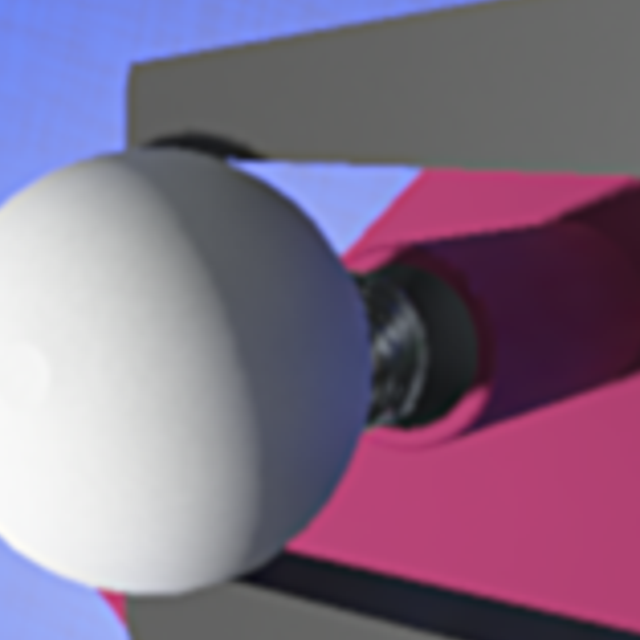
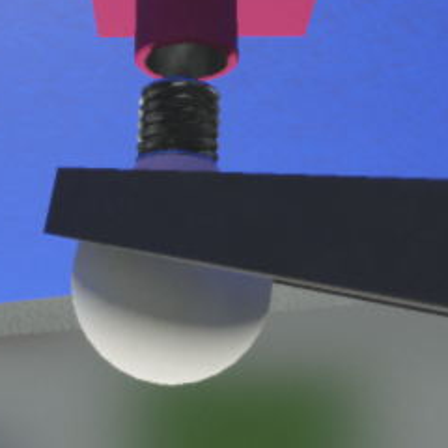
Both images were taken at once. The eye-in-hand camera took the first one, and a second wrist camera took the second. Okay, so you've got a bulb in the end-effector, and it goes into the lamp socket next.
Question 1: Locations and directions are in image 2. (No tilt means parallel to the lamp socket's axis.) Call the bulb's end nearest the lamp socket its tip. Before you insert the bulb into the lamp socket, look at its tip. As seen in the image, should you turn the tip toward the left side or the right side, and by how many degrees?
The left side, 3 degrees

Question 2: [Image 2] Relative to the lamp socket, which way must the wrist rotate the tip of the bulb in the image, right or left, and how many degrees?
Left, 3 degrees

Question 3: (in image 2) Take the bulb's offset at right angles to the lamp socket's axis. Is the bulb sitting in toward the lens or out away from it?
out

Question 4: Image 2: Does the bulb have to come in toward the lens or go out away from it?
in

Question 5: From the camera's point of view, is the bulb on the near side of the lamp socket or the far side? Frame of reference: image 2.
The far side.

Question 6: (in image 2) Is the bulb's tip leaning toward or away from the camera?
It's leaning away from the camera.

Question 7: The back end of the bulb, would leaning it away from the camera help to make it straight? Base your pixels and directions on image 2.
Yes

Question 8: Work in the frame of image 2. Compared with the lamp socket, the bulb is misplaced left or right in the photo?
Left

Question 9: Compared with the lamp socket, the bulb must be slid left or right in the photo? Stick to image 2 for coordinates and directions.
Right

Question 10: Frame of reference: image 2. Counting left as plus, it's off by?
1.1 mm
